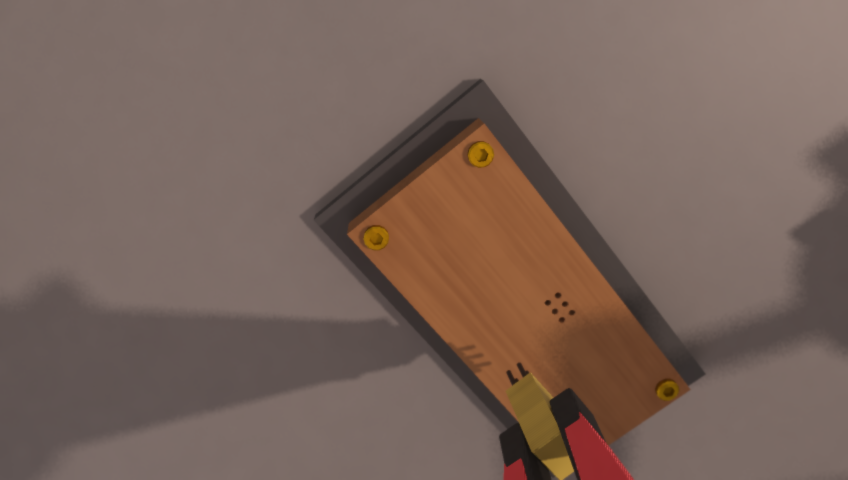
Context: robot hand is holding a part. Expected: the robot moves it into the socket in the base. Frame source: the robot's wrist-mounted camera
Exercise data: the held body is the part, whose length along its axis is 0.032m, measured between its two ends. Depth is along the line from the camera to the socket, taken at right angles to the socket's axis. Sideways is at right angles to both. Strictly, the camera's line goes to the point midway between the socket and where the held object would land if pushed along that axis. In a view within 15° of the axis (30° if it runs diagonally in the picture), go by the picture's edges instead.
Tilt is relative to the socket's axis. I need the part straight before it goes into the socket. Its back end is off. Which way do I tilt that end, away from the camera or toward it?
Toward the camera.
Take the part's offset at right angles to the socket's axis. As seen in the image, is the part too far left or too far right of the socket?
Too far left
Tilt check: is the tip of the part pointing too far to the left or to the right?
left
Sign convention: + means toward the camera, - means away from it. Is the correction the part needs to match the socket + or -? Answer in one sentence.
The correction is +.
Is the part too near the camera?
No
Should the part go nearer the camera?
Yes
